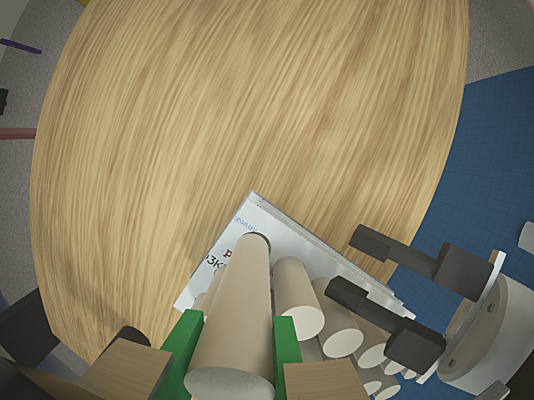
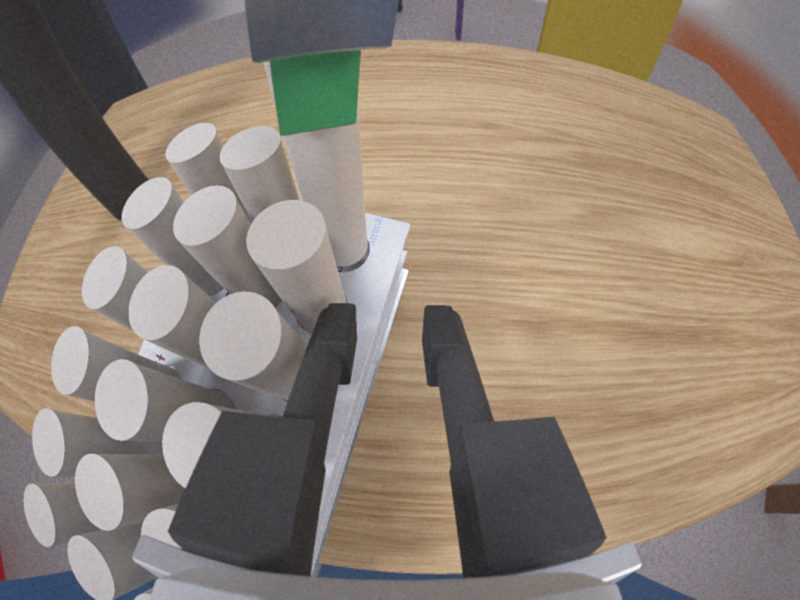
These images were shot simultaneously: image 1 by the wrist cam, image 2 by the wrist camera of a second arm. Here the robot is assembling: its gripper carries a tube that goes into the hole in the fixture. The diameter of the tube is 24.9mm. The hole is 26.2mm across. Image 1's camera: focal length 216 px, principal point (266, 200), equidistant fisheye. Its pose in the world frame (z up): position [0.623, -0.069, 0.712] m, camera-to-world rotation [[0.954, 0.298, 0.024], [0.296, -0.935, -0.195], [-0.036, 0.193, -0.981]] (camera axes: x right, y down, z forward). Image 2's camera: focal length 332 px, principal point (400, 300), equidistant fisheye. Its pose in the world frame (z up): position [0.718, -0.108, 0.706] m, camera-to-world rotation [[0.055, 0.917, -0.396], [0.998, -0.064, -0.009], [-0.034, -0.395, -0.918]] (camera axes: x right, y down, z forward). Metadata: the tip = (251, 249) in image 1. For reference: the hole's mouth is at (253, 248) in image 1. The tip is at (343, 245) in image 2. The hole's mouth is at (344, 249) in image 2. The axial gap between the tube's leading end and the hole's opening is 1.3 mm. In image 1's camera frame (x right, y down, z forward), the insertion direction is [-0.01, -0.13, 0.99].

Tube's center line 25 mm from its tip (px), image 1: (249, 262)
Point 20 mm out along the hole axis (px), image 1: (252, 259)
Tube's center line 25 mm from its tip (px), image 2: (337, 216)
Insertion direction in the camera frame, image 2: [-0.04, 0.37, 0.93]
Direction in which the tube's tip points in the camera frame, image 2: [-0.04, 0.37, 0.93]
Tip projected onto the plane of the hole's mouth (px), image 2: (343, 247)
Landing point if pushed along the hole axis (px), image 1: (251, 248)
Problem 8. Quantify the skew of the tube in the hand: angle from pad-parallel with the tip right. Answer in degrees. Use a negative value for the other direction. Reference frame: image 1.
0
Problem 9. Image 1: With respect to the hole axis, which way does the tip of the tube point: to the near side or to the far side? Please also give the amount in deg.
0 degrees
